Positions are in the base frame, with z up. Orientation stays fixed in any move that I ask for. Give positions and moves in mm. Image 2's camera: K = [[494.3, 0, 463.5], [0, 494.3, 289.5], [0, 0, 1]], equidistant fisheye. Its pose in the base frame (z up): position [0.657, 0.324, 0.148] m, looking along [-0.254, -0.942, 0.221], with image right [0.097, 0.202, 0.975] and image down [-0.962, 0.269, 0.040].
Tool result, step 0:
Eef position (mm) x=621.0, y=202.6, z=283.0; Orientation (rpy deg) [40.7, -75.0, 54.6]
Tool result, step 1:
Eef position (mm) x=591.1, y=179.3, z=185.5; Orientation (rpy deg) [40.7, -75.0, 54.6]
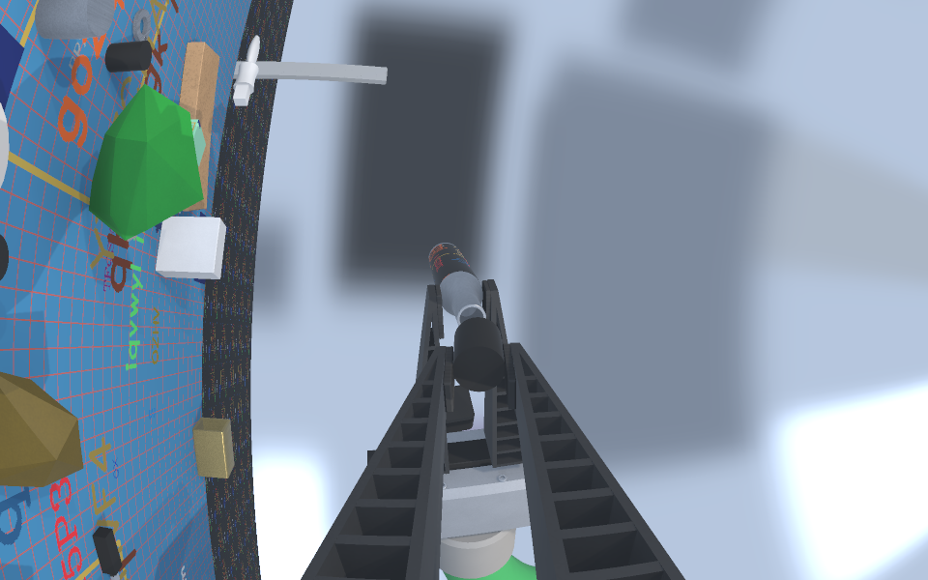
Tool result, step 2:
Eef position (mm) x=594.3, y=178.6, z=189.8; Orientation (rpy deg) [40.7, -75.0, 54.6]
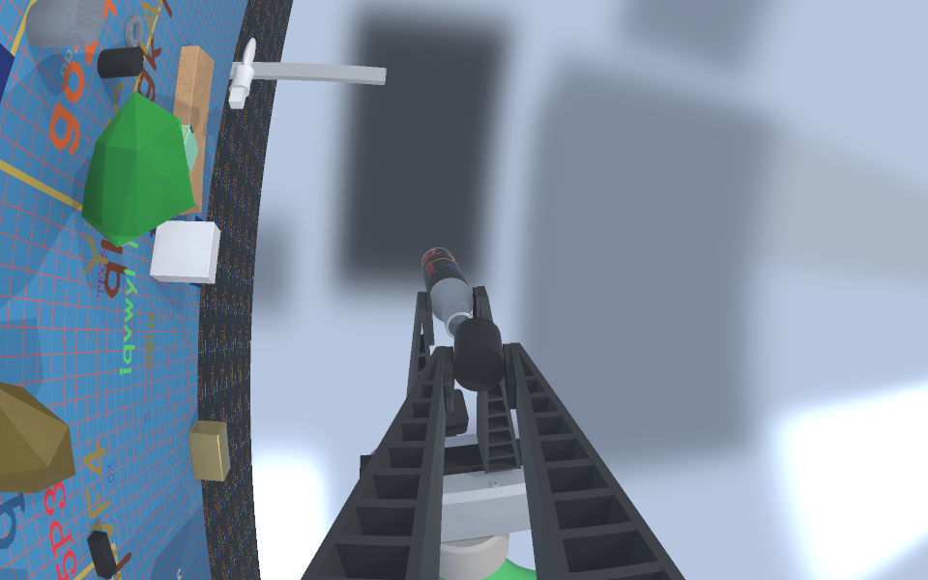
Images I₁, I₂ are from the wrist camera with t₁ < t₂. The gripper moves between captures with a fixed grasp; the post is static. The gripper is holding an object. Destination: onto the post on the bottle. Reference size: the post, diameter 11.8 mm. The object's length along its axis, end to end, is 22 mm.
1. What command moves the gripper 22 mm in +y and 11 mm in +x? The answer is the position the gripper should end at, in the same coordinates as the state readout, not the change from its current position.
x=605.3, y=200.6, z=189.8

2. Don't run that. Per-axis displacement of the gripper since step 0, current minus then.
x=-26.7, y=-24.0, z=-93.2
